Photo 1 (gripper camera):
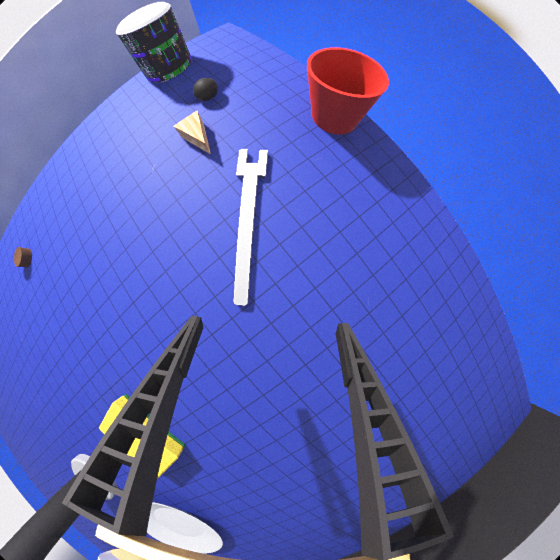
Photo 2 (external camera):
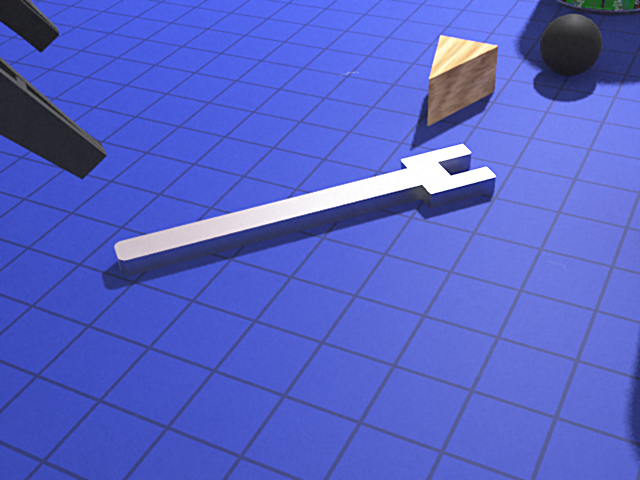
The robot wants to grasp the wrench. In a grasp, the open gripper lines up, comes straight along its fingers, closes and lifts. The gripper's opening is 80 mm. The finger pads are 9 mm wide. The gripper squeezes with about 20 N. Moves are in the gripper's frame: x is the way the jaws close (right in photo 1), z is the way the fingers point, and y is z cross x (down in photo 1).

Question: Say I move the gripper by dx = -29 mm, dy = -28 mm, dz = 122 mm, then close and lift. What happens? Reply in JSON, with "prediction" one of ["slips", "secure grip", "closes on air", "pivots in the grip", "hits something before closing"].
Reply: {"prediction": "secure grip"}

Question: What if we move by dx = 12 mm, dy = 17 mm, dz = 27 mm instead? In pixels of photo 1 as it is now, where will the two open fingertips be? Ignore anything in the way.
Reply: [232, 314] and [343, 318]

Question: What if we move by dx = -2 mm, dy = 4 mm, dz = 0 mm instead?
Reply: [201, 326] and [332, 332]

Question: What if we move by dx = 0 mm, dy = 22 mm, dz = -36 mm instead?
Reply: [194, 391] and [336, 400]

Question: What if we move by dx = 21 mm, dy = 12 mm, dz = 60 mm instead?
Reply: [250, 283] and [348, 287]
